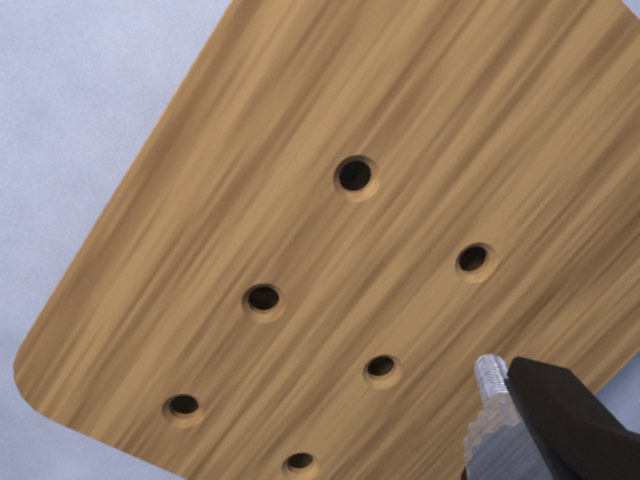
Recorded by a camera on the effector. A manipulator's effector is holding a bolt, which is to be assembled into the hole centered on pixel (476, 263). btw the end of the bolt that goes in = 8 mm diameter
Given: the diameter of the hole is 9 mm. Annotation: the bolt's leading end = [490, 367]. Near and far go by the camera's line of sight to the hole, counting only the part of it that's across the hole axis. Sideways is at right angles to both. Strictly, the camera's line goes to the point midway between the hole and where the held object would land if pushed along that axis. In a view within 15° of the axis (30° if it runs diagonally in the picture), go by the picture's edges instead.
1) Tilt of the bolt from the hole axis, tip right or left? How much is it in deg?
6° right
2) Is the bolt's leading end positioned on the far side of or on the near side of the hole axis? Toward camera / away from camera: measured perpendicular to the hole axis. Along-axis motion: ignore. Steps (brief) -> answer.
Tip at [490, 367], hole at [476, 263]
Gap along the axis ≈ 24.9 mm
Pushed straight in, it lands at [456, 318]
Its miss has a component of 32.3 px to the far side
Scale that way ≈ 2.91 px/mm
Offset = 32.3 / 2.91 = 11.1 mm
Answer: far side
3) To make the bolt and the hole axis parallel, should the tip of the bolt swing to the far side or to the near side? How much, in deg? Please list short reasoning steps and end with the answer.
Tip at [490, 367]
30 mm back along its center line: [510, 431]
If it were straight, that would be at [551, 456]
The difference has a component of 36.4 px to the near side
At about 3.77 px/mm, that's 36.4 / 3.77 = 9.7 mm
Its rear end leans asin(9.7 / 30) = 19° that way, so its tip points to the far side
Answer: 19° to the near side
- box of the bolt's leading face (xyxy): [474, 353, 505, 381]
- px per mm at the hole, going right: 3.6
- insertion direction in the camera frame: [-0.10, -0.36, 0.93]
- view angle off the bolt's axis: 25°
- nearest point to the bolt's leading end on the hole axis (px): [516, 304]
